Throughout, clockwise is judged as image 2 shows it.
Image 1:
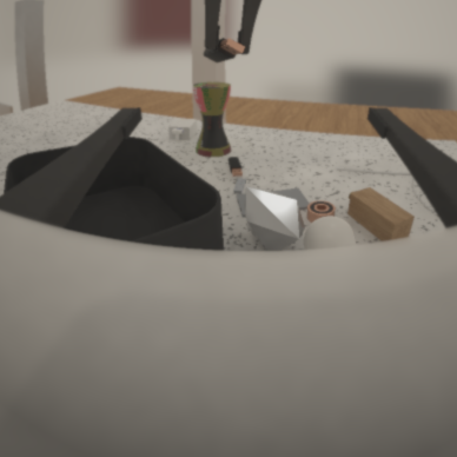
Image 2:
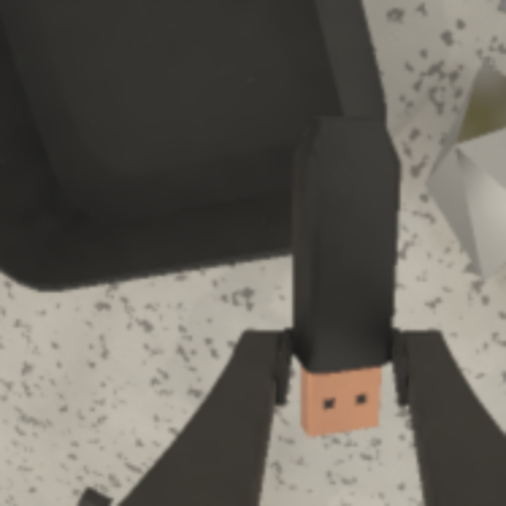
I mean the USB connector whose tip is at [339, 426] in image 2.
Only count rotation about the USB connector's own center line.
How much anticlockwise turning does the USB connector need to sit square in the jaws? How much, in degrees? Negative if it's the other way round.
-19

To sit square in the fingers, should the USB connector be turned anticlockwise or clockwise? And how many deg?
Clockwise, 19°
